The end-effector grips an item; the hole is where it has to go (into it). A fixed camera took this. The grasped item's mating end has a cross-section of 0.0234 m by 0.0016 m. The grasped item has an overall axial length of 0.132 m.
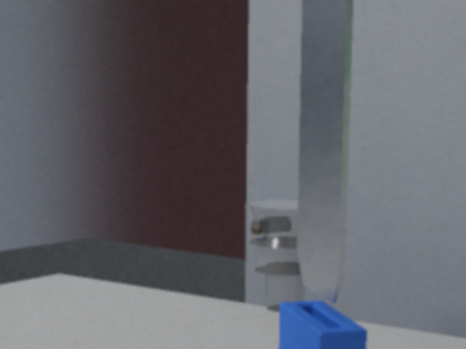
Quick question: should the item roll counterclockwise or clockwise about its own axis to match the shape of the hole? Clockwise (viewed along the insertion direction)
clockwise

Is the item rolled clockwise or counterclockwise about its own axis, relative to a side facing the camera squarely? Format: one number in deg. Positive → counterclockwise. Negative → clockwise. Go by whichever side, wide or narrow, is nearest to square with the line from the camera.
26

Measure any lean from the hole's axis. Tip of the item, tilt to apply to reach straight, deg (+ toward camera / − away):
5°

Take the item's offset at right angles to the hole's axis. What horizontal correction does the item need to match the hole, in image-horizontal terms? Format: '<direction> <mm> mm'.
right 1 mm

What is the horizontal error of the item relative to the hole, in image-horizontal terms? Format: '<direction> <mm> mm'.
left 1 mm
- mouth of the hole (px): [321, 315]
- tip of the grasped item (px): [319, 293]
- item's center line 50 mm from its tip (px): [324, 90]
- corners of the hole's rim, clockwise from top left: [298, 304], [312, 303], [345, 326], [331, 327]
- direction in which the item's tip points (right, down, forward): [-0.06, 0.96, 0.26]
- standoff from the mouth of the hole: 4 mm
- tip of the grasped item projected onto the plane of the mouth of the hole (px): [318, 310]
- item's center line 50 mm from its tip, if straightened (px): [324, 89]
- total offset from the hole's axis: 5 mm
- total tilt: 5°
